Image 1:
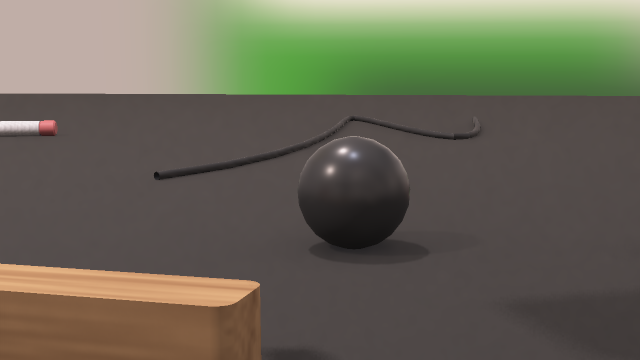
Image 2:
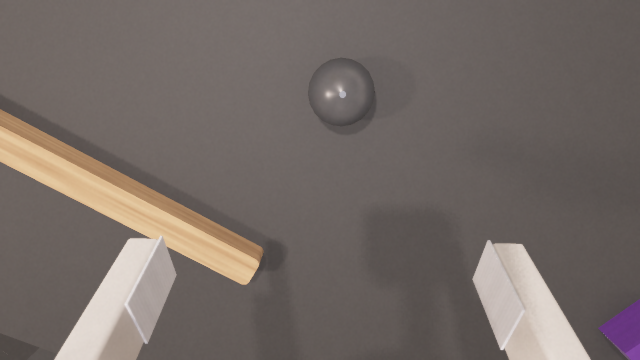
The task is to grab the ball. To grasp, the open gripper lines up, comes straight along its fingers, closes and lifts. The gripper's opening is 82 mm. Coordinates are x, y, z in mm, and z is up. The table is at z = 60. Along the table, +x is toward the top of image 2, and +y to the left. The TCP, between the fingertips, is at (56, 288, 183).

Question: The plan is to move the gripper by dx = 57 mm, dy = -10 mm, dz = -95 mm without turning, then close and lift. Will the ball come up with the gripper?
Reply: No.
